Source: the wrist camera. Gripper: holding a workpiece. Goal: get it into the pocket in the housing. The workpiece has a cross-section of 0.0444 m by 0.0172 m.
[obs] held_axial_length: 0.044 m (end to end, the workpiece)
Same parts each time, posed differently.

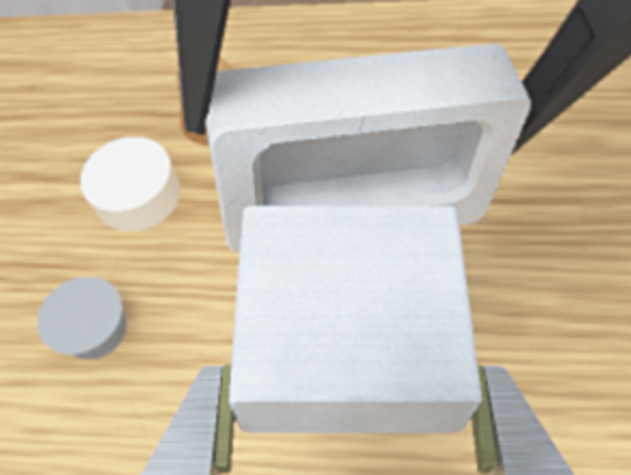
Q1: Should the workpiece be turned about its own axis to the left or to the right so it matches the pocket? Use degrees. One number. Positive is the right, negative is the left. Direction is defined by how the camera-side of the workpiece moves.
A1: +2
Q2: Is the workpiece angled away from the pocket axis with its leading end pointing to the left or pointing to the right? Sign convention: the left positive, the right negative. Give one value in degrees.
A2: -10
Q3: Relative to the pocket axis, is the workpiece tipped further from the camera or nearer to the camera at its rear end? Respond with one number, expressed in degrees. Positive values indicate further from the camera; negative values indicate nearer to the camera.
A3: -3
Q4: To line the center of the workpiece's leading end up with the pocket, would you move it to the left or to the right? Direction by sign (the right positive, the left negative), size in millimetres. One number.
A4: +8.1
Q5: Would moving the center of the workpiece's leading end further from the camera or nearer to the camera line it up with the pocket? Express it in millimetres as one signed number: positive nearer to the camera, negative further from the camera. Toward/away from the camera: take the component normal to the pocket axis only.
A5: +1.6
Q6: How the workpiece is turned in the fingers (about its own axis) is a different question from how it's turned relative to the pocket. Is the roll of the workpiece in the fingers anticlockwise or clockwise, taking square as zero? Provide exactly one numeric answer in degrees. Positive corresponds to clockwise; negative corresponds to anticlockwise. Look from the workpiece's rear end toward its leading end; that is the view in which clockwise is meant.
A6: 0
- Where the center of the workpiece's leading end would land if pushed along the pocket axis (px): (338, 192)
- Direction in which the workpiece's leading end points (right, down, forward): [0.00, -0.90, 0.44]

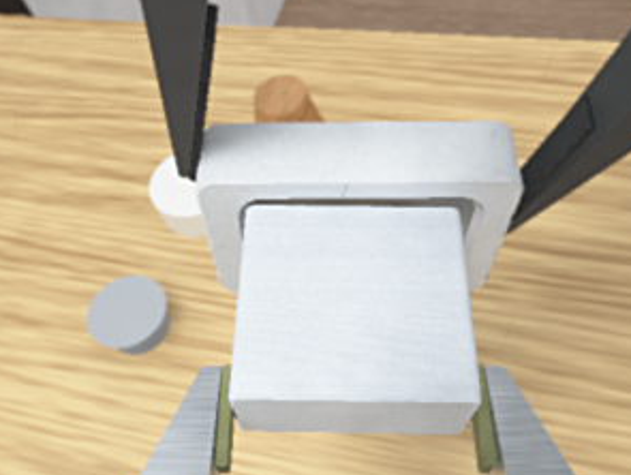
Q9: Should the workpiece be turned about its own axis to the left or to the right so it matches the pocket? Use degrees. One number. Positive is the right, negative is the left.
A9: -1
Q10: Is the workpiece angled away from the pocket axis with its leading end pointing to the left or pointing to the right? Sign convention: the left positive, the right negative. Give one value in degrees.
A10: -1
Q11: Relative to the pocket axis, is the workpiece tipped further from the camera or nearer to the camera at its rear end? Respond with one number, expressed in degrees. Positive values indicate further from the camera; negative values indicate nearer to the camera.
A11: 0
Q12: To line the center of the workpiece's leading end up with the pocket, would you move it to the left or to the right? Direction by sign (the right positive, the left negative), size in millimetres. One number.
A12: +1.7
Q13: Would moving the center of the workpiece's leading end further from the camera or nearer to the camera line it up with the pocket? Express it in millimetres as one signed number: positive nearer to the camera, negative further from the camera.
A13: -2.8
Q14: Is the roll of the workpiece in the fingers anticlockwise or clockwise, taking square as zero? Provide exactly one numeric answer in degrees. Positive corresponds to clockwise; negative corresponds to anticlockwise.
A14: 0
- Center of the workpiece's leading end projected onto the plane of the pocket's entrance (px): (351, 229)
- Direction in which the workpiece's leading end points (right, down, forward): [0.02, -0.89, 0.45]

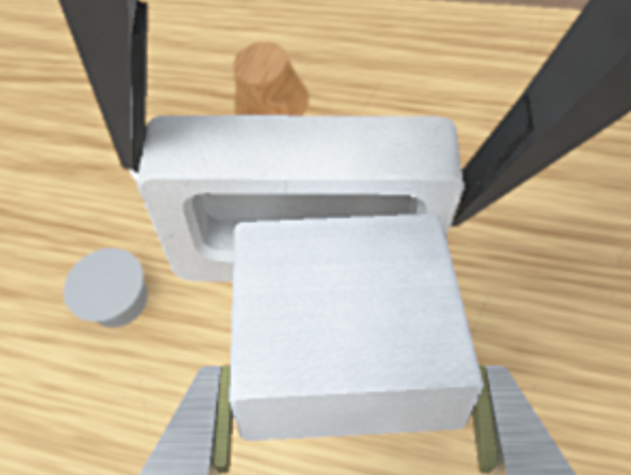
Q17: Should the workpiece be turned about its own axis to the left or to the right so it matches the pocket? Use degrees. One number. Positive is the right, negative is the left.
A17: 0
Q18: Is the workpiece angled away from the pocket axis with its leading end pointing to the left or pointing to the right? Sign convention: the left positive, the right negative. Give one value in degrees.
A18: +4
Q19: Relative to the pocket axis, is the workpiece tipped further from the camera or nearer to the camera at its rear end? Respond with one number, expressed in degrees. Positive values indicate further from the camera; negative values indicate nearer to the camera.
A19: -11
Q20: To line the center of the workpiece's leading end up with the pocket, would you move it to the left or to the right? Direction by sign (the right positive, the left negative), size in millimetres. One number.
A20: -7.2
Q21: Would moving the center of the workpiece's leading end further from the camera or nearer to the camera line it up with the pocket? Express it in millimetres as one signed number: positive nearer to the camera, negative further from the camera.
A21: +1.3
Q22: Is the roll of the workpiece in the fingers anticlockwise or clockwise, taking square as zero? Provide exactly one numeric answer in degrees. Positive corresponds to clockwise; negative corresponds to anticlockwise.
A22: 0
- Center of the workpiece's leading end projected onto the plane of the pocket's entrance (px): (337, 234)
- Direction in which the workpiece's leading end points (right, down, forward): [-0.06, -0.83, 0.56]
